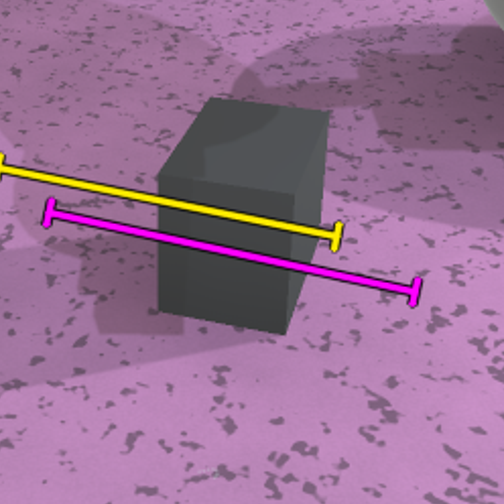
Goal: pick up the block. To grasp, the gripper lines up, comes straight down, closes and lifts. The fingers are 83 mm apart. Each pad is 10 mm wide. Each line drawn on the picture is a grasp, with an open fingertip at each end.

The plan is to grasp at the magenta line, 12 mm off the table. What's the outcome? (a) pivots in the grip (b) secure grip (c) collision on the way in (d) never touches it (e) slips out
b
